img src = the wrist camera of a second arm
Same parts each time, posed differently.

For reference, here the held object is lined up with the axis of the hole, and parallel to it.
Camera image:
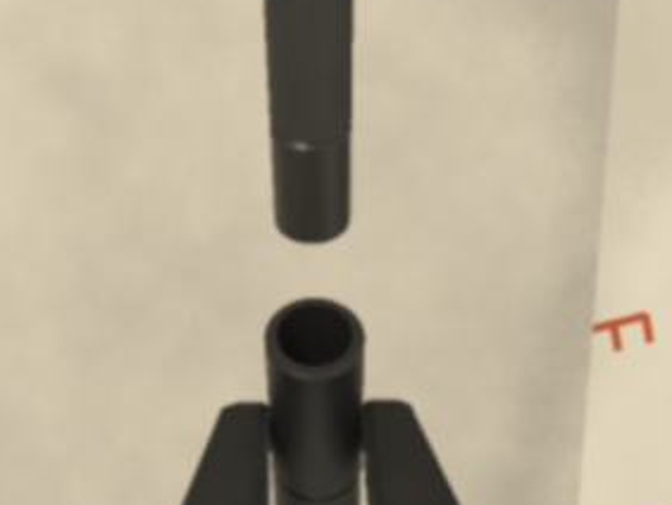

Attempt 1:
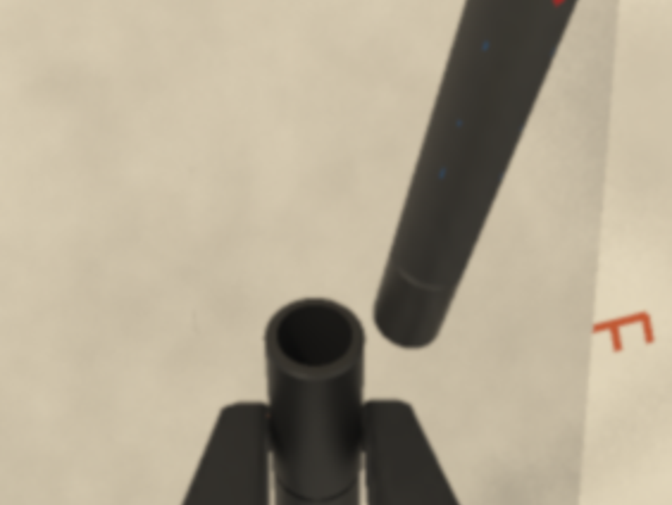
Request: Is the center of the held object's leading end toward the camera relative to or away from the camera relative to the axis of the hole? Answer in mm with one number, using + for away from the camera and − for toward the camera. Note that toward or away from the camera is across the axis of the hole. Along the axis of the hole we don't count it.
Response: 2.0

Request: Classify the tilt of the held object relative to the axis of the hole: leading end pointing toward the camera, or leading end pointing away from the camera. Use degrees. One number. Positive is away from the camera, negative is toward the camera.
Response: 10

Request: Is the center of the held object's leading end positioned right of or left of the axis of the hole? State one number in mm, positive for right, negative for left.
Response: 11.1
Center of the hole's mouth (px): (314, 334)
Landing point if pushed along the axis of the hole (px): (405, 325)

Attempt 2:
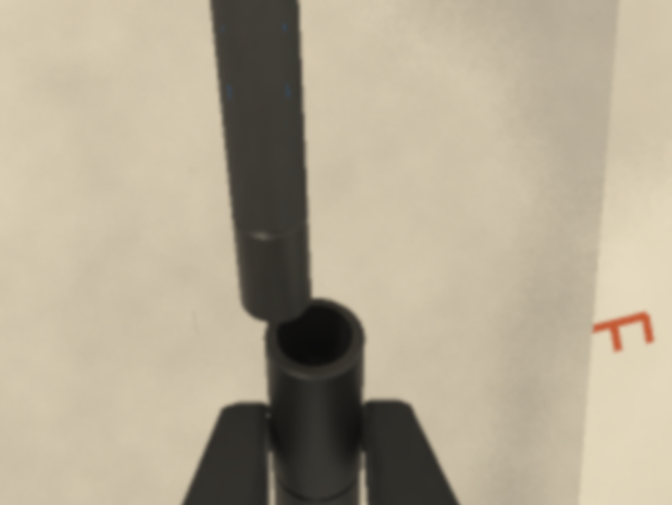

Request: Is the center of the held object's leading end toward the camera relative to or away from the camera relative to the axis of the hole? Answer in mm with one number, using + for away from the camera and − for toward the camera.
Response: 0.0

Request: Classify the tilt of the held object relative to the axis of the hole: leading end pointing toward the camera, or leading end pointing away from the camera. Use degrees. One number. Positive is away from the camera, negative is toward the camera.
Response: -1

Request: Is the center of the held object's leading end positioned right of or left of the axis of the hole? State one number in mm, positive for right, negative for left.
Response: -4.4
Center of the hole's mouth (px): (314, 334)
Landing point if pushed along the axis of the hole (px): (278, 335)

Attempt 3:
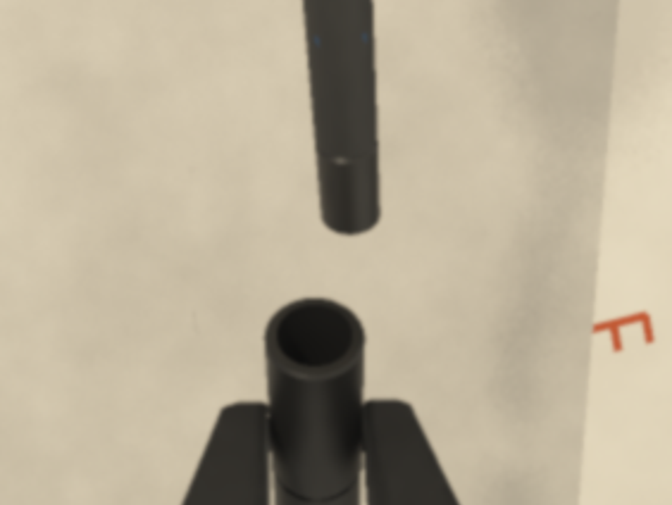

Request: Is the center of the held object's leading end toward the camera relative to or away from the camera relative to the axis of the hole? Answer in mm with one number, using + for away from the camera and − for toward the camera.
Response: 19.3

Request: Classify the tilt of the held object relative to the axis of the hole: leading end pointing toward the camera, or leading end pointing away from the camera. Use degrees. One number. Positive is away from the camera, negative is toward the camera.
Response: 1

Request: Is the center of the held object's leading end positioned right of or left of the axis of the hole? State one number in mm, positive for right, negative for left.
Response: 4.8
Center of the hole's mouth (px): (314, 334)
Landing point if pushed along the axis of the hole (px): (350, 225)

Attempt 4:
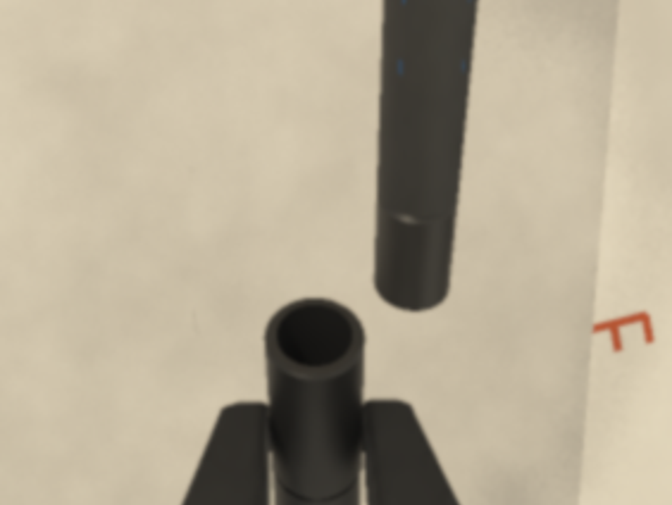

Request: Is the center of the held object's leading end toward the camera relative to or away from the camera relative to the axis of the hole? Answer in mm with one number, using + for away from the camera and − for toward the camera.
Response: -1.6

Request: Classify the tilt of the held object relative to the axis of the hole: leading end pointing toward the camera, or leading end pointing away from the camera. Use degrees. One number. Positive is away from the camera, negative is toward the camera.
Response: 0

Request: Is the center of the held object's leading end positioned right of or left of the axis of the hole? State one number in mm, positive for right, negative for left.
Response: 11.2
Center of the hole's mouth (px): (314, 334)
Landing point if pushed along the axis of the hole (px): (406, 350)
